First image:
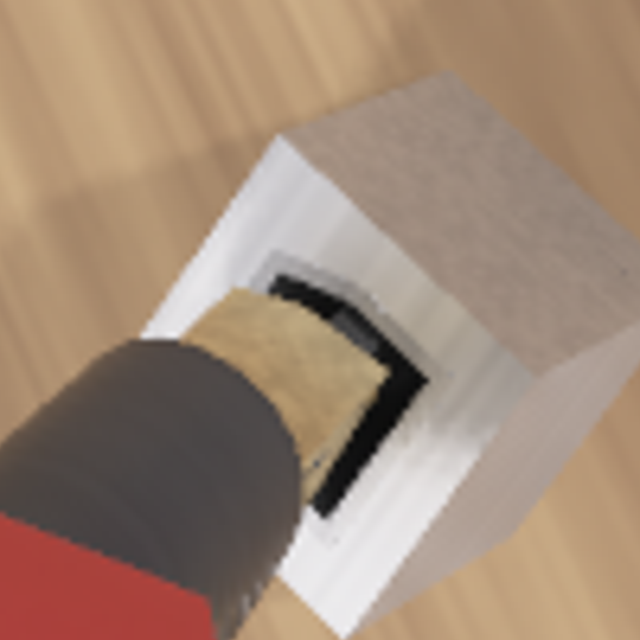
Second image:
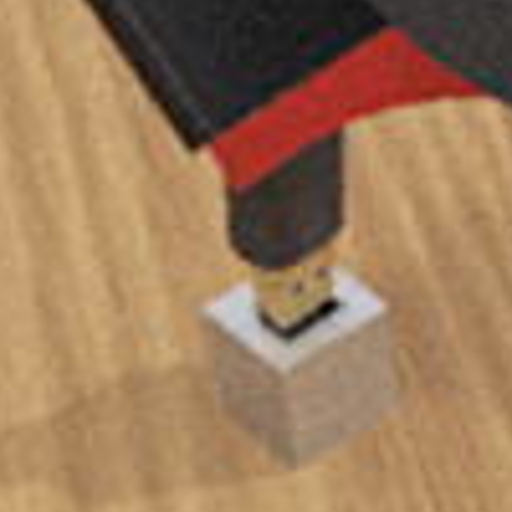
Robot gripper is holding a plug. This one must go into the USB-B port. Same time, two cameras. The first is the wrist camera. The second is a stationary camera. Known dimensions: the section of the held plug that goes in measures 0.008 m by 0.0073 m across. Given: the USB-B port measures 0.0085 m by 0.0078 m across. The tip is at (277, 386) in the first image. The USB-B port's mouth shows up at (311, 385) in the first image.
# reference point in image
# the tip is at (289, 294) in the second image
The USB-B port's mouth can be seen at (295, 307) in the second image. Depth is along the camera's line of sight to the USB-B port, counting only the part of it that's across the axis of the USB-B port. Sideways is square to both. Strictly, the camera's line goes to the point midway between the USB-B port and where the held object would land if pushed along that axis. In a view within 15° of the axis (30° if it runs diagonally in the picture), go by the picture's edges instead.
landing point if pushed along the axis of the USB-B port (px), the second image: (290, 305)
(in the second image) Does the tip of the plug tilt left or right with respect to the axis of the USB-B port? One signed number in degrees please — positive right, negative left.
-4
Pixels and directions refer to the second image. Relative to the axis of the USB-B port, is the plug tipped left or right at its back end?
right
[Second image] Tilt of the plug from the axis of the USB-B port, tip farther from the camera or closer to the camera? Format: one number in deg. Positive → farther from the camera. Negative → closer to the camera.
9
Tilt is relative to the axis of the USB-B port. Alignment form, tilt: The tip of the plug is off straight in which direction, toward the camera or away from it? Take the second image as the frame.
The tip is off straight by 9° away from the camera.
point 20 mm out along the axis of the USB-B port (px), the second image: (277, 178)
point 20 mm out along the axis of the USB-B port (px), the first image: (63, 509)
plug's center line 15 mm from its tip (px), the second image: (286, 211)
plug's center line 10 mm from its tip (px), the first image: (184, 479)
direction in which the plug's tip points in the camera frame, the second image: [-0.01, 0.62, 0.79]
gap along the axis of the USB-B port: 1.8 mm
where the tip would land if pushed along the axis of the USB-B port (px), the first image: (297, 376)
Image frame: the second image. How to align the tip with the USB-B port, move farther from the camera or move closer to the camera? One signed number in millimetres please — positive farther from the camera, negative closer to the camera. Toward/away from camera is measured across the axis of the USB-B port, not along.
-0.5
